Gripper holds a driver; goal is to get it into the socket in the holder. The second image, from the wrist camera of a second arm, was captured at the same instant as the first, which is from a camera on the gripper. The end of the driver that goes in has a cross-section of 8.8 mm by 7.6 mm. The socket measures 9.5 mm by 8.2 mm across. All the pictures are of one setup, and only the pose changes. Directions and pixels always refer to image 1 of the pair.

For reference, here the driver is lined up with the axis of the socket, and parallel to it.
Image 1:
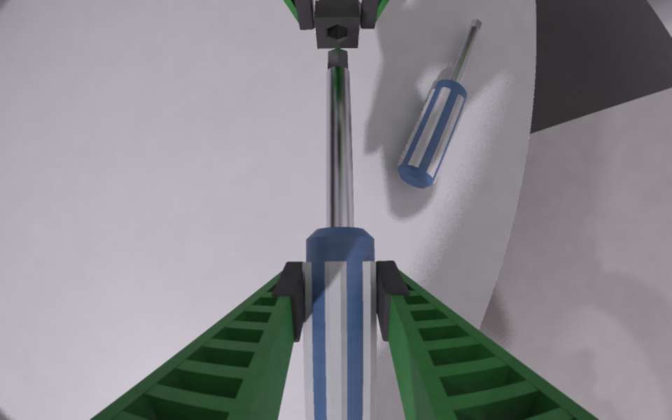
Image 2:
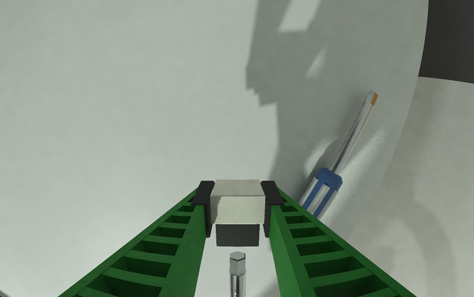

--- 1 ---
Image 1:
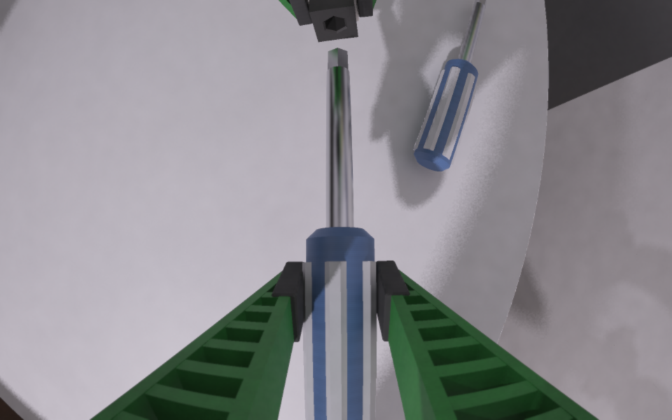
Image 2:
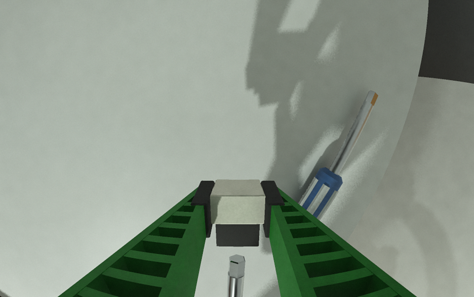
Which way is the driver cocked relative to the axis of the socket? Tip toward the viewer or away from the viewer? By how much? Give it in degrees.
away, 2°
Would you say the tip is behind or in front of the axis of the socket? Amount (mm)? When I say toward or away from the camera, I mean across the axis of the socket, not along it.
behind, 2 mm
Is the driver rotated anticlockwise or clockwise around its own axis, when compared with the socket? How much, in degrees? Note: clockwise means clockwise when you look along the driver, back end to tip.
clockwise, 7°
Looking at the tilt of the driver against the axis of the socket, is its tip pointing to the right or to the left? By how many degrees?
right, 3°
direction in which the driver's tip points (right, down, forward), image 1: [-0.01, -0.98, 0.20]
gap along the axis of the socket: 15 mm

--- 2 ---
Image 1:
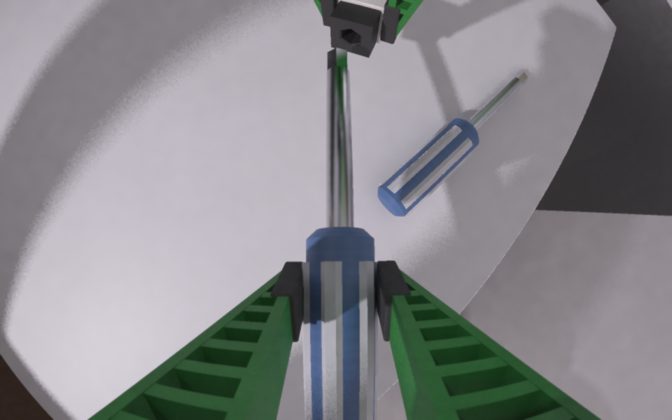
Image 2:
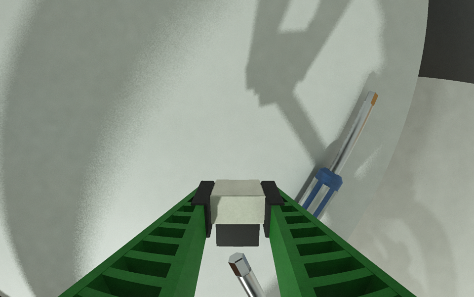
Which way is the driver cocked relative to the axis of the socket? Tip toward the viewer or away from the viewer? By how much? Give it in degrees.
away, 7°
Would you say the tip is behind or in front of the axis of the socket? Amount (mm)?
in front, 1 mm
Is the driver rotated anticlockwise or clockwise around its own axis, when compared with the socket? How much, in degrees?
anticlockwise, 7°
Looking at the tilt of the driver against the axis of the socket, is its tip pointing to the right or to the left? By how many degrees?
left, 21°
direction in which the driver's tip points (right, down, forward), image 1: [-0.01, -0.98, 0.20]
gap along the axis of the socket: 12 mm

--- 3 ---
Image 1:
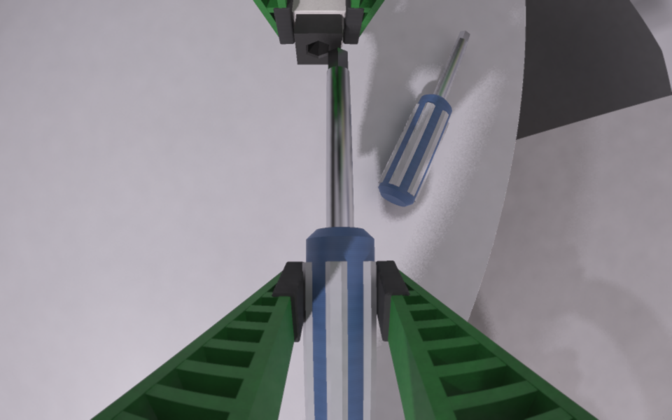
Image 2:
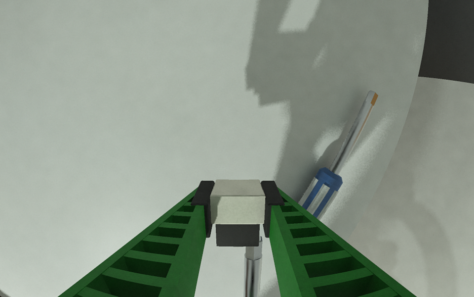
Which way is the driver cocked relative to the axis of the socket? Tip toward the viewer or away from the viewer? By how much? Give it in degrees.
0°
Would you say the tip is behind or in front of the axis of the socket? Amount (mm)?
0 mm
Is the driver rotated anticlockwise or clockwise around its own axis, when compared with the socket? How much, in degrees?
anticlockwise, 2°
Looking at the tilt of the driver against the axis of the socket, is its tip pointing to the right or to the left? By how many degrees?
0°
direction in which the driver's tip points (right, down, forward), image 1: [-0.01, -0.98, 0.20]
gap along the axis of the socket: 2 mm

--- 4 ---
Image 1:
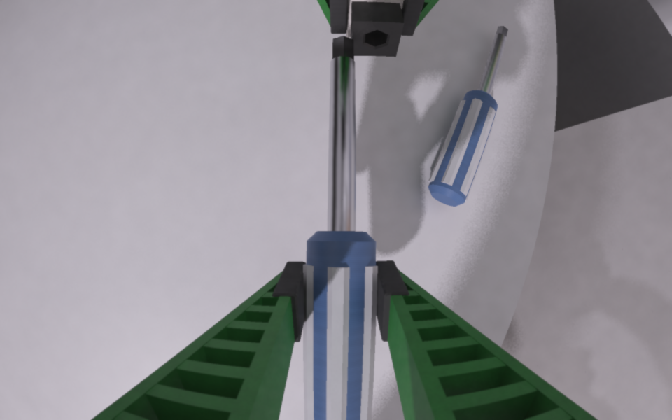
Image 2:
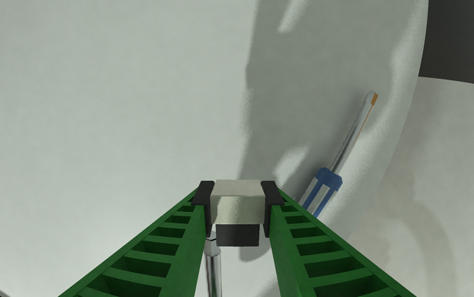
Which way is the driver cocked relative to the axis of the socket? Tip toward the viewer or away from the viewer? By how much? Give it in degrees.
toward, 5°
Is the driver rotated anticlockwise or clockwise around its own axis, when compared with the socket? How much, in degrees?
clockwise, 4°
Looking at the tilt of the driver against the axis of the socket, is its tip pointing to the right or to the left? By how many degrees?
right, 2°
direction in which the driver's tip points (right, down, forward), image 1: [0.01, -0.99, 0.10]
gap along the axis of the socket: 1 mm

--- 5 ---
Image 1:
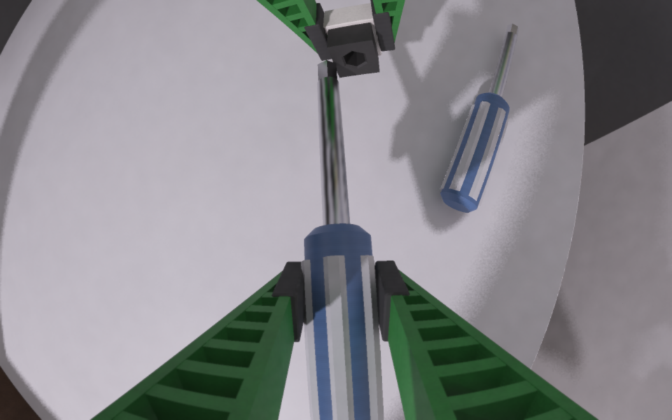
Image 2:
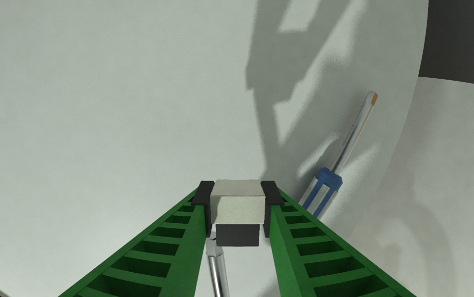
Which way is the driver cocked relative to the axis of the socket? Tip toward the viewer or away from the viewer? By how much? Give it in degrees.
away, 1°
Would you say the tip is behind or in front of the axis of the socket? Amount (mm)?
behind, 4 mm
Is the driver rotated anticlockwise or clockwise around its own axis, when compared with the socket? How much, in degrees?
clockwise, 14°
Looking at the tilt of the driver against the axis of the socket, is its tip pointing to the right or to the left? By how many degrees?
left, 4°
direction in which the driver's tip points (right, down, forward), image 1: [-0.06, -0.95, 0.29]
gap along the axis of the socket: 0 mm
